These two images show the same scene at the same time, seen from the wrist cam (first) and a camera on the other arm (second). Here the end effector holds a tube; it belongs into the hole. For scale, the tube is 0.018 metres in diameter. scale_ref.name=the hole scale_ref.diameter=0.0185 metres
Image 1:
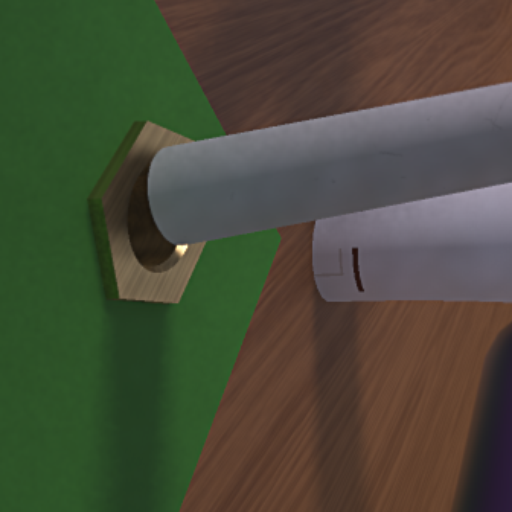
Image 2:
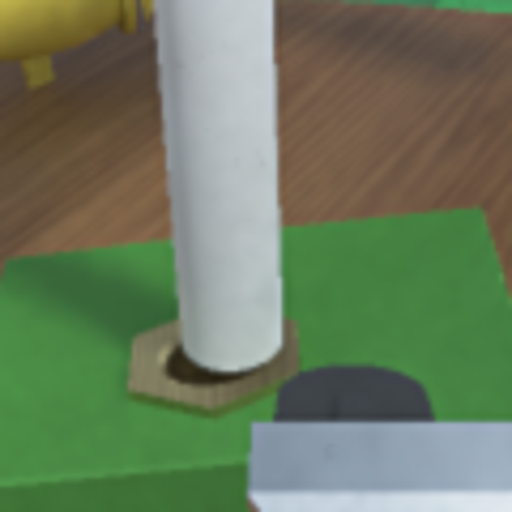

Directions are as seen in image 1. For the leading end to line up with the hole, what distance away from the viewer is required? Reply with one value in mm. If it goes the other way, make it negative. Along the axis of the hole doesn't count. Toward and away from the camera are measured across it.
2
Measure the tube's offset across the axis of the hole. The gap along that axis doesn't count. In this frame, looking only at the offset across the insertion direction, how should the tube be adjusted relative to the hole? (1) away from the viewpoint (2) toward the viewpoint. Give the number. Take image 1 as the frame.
1
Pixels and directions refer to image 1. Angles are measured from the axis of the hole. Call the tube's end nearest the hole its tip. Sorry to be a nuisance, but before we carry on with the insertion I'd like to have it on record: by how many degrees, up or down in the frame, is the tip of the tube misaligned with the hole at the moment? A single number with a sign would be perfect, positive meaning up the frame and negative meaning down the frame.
-9.0°
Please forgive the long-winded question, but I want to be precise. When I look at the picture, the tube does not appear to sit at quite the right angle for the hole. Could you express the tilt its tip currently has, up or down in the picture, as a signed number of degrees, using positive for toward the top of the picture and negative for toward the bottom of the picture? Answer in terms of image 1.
-9.0°
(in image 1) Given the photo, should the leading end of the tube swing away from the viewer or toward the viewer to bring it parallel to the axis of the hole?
Away
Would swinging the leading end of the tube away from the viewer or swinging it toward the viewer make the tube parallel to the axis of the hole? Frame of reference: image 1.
Away
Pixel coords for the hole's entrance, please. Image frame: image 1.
(163, 214)
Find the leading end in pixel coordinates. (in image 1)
(176, 195)
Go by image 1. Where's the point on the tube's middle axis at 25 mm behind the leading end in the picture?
(314, 169)
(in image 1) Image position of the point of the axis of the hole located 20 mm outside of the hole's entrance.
(272, 210)
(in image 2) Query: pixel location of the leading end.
(232, 337)
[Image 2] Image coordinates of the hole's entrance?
(214, 353)
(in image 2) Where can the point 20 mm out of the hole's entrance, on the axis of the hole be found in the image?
(199, 257)
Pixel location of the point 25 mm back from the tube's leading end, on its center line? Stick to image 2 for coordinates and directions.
(225, 223)
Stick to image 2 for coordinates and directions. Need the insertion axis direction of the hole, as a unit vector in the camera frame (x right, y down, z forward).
[0.10, 0.83, 0.55]
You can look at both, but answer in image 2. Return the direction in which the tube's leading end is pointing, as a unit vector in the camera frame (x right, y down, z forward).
[0.02, 0.75, 0.66]
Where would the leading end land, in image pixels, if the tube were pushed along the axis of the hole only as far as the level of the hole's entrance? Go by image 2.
(234, 354)
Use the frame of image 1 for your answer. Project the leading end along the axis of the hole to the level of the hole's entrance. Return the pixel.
(157, 196)
